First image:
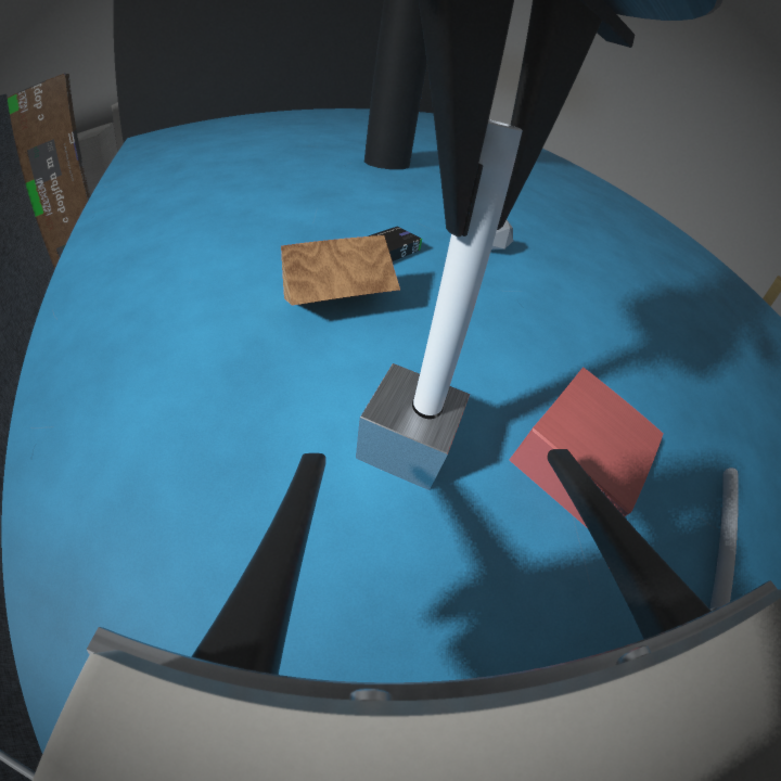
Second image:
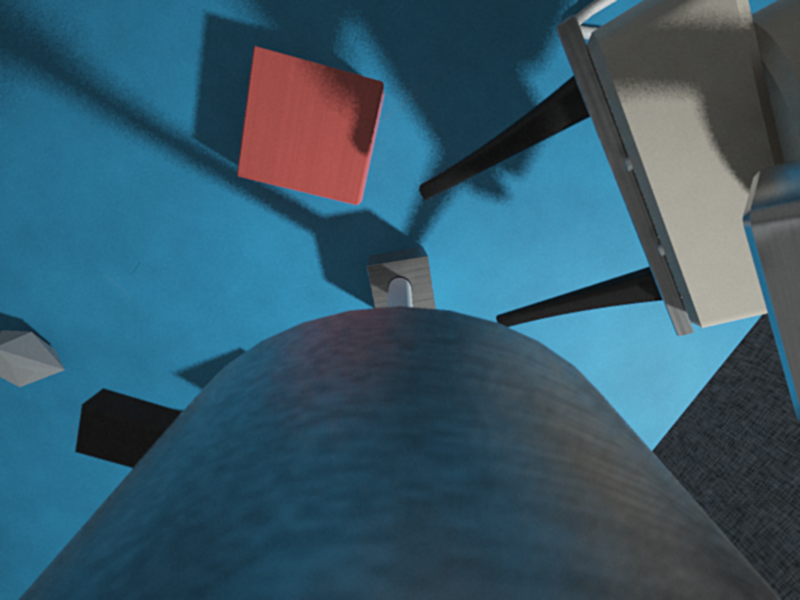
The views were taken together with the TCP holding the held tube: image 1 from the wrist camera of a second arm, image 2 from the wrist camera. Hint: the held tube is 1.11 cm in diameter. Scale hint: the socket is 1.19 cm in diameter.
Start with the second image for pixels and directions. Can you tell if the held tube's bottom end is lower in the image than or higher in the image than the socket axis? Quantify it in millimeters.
lower, 0.1 mm

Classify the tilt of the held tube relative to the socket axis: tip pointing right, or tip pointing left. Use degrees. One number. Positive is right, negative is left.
+2

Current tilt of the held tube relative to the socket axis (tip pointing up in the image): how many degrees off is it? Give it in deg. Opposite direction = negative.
+2
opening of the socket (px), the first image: (427, 406)
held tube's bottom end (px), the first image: (428, 403)
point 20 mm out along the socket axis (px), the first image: (439, 370)
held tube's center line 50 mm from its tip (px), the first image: (459, 289)
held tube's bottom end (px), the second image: (399, 288)
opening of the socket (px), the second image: (399, 287)
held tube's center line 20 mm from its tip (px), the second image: (399, 301)
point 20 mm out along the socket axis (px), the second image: (401, 298)
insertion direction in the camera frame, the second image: [-0.03, -0.28, 0.96]
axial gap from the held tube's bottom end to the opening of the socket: 1.4 mm
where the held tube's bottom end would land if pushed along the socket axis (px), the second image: (399, 287)
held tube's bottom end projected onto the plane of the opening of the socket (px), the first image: (427, 405)

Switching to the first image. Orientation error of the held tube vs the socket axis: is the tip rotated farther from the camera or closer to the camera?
closer

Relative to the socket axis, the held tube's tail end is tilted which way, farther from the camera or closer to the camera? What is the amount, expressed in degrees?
farther, 2 deg

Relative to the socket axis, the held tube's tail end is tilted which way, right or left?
left

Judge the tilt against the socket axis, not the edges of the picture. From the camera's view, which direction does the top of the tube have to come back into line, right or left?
Right
